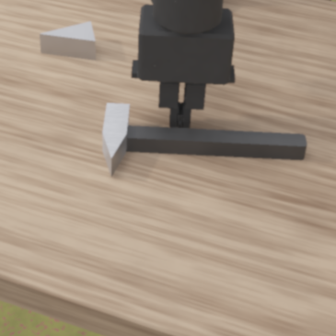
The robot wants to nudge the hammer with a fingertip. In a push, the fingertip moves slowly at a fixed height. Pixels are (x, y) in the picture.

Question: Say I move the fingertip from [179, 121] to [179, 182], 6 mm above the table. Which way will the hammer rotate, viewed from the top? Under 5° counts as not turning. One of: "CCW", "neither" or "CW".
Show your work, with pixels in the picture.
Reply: In the picture, it goes mostly down.
The center of mass is at [127, 134].
The push's line passes right of the center of mass.
Pushing down, right of the center of mass, turns it clockwise.
Answer: CW
